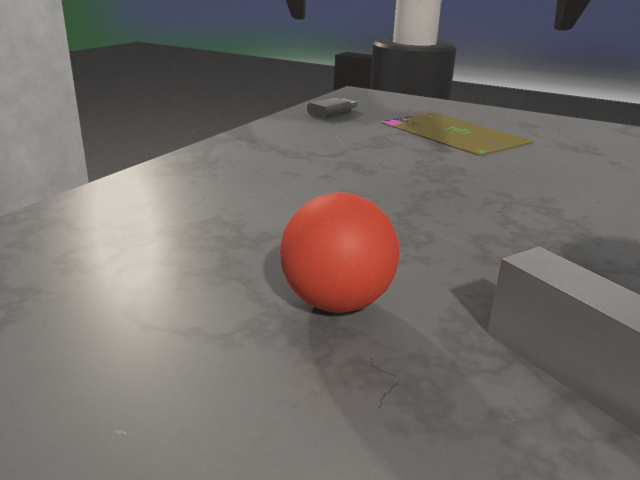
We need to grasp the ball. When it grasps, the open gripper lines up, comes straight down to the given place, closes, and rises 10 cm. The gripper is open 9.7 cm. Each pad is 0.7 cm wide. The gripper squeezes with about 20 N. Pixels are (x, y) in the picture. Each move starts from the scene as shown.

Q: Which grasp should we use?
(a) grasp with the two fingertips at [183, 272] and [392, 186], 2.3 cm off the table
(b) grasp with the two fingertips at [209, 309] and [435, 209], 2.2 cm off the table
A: (b)
